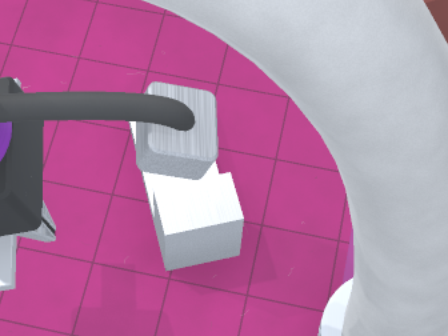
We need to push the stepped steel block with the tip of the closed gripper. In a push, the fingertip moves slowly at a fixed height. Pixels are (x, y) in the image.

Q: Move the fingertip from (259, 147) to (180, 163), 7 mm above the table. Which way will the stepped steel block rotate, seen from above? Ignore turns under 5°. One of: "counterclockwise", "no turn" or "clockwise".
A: counterclockwise
